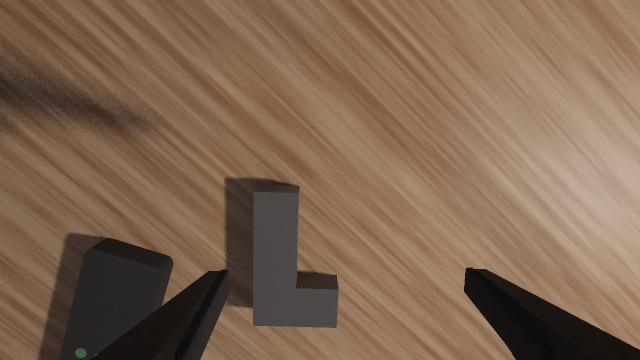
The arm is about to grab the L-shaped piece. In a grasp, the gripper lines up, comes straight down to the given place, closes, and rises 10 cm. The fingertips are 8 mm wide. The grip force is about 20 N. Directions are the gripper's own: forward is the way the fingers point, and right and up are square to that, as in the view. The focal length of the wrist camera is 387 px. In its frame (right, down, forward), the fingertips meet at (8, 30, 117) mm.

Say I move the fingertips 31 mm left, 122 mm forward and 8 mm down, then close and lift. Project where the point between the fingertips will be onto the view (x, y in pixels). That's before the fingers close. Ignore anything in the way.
(279, 201)

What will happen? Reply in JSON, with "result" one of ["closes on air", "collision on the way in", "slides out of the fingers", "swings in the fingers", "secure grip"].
{"result": "secure grip"}

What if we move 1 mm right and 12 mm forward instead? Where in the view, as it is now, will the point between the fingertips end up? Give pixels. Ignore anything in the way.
(348, 263)

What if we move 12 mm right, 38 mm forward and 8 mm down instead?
(368, 255)

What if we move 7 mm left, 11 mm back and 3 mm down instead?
(323, 309)

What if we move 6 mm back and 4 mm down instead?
(348, 303)

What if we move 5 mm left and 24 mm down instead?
(330, 350)

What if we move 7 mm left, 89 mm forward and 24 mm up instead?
(320, 159)

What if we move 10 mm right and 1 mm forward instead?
(379, 278)
